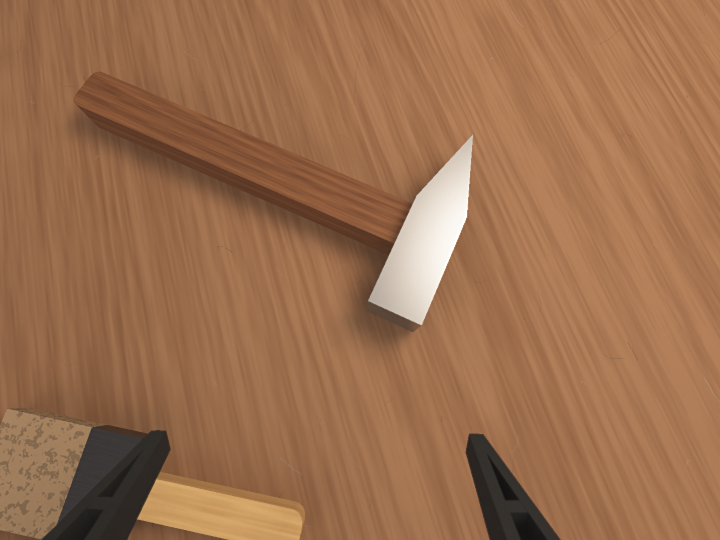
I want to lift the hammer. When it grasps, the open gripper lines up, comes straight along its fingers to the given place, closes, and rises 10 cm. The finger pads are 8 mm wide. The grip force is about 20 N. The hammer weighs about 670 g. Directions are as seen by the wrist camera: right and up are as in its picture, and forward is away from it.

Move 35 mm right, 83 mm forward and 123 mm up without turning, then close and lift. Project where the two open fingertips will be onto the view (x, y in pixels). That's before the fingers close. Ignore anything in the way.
(315, 130) and (491, 134)

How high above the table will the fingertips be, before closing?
48 mm

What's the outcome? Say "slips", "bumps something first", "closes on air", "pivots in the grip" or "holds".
closes on air

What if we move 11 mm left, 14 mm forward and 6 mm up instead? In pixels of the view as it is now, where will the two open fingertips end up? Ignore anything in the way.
(155, 405) and (423, 409)

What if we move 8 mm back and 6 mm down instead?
(155, 471) and (474, 474)
